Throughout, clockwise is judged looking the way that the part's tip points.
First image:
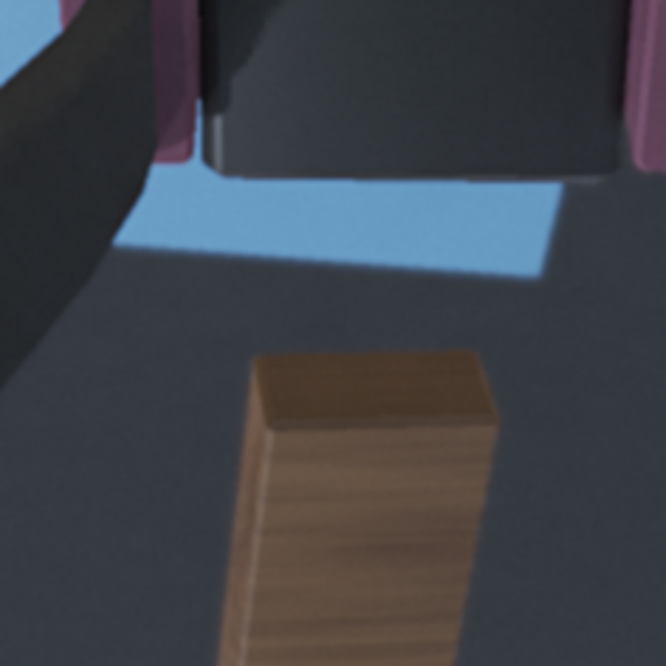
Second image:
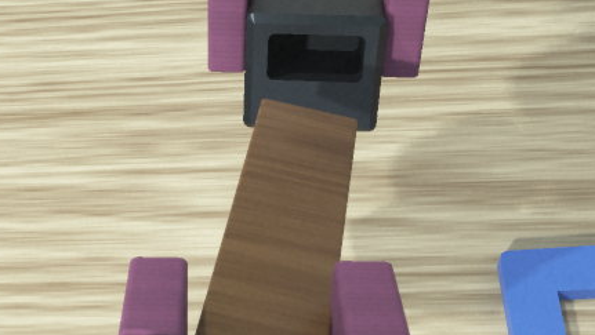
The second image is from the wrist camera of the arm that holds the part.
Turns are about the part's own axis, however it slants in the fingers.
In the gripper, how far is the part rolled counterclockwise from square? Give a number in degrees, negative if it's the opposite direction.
-9

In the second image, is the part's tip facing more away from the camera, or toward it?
Away

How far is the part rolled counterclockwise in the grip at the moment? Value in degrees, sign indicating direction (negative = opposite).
-9
